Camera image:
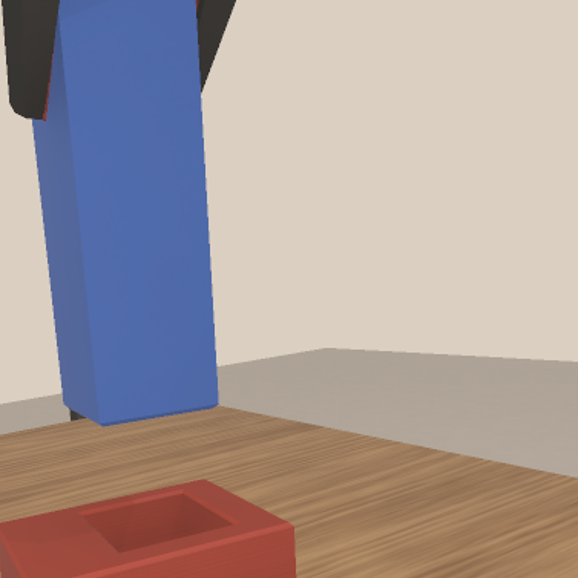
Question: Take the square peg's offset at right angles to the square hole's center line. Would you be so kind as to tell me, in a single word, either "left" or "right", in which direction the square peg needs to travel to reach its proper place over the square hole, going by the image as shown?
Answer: right
